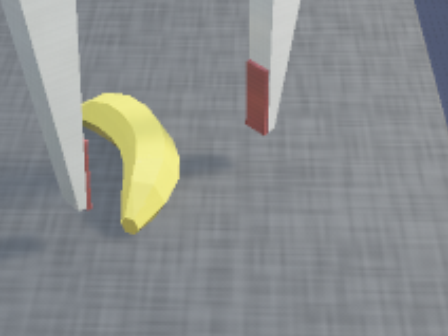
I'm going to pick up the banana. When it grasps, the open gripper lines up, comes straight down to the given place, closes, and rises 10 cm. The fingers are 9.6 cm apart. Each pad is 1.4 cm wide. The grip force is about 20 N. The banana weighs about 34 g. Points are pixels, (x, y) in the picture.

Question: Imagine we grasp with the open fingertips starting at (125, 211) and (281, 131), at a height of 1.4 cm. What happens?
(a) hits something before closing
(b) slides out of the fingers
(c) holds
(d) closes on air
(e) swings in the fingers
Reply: b
